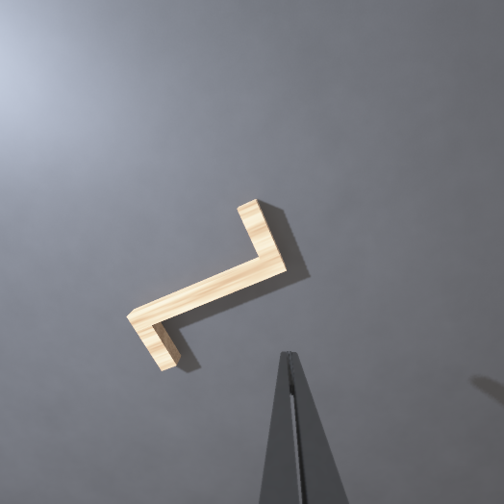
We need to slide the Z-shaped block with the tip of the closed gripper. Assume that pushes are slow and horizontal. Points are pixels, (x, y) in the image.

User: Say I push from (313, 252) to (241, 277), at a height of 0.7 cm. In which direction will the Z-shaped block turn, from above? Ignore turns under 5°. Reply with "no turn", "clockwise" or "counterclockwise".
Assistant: no turn
